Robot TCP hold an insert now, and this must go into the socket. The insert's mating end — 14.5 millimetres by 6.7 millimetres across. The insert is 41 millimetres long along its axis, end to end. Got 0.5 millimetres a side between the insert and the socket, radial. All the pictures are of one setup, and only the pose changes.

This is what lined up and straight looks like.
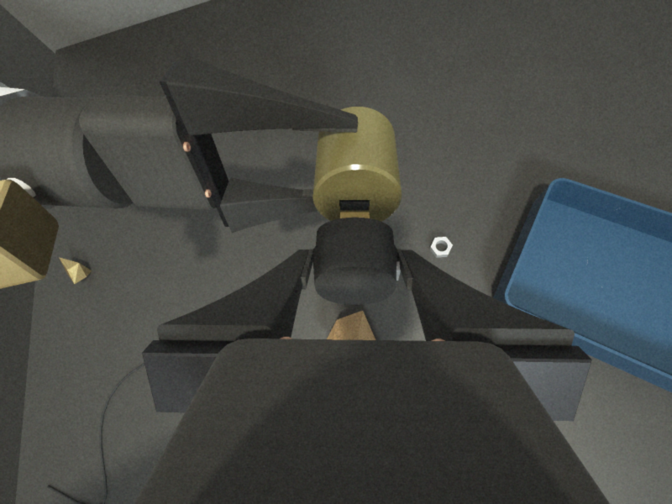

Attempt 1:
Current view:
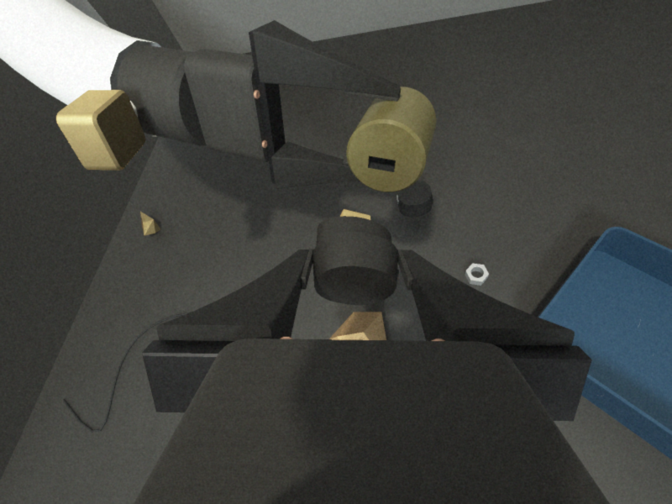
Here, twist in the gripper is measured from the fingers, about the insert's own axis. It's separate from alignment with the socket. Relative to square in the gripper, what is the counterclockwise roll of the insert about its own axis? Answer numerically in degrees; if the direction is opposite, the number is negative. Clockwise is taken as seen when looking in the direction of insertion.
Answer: -19.3

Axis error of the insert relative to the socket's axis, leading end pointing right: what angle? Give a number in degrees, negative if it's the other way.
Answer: -18.6

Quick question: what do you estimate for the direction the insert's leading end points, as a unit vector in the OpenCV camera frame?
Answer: [0.02, -0.82, 0.58]
